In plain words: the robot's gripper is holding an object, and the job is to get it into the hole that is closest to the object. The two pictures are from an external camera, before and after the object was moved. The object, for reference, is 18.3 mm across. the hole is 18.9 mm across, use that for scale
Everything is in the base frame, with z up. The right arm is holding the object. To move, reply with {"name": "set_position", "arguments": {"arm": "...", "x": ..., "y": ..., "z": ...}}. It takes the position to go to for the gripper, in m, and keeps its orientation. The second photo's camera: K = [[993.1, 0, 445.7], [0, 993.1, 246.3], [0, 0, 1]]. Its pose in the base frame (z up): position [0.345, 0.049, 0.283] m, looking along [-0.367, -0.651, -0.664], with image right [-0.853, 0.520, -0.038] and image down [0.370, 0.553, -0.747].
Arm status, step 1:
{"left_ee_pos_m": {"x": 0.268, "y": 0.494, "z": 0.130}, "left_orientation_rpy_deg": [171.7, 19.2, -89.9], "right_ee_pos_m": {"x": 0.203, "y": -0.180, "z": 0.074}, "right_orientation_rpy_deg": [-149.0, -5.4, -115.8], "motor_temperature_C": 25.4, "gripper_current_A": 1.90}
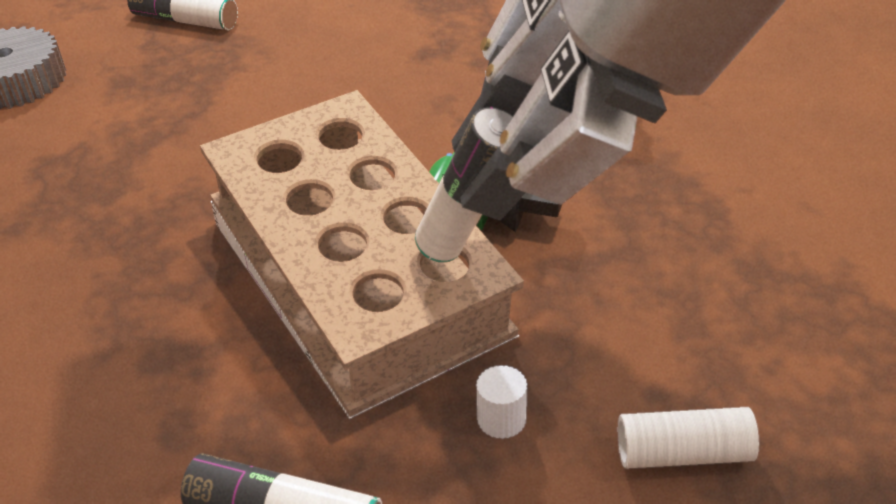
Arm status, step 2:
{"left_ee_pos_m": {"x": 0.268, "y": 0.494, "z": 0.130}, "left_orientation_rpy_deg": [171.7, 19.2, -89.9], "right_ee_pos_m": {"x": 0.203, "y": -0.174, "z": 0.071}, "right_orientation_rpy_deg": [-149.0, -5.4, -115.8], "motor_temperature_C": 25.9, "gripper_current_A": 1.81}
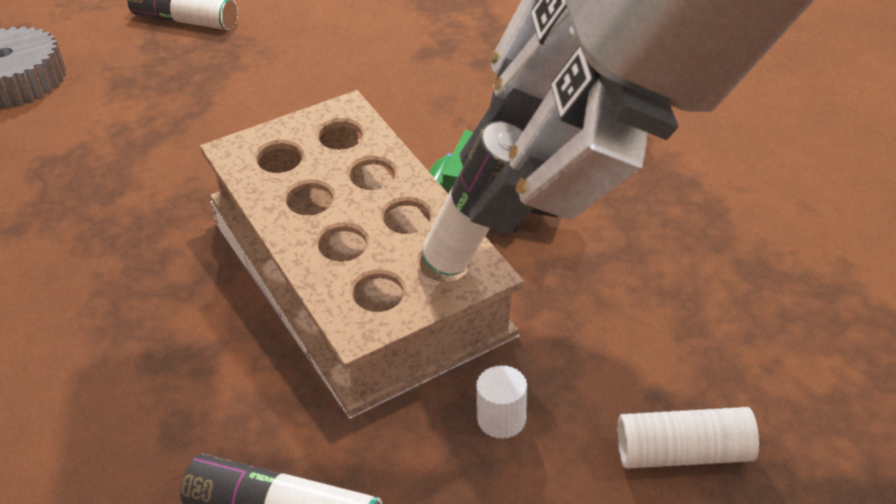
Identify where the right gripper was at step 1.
{"x": 0.203, "y": -0.180, "z": 0.074}

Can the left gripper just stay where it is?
{"name": "set_position", "arguments": {"arm": "left", "x": 0.268, "y": 0.494, "z": 0.130}}
